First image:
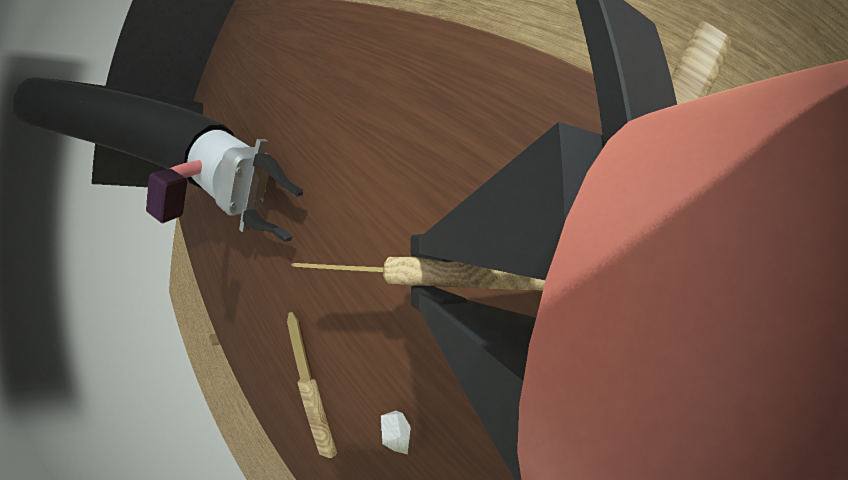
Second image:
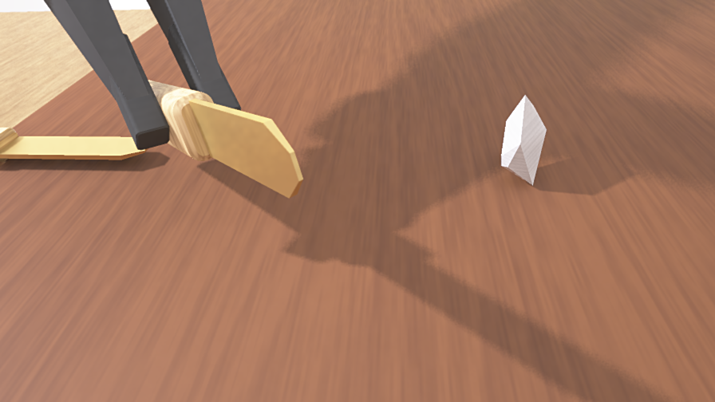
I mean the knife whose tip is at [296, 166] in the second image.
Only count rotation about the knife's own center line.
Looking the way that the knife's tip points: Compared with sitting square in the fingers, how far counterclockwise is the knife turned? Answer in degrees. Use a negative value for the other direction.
-6.6
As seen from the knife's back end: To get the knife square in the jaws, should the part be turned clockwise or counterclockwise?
counterclockwise
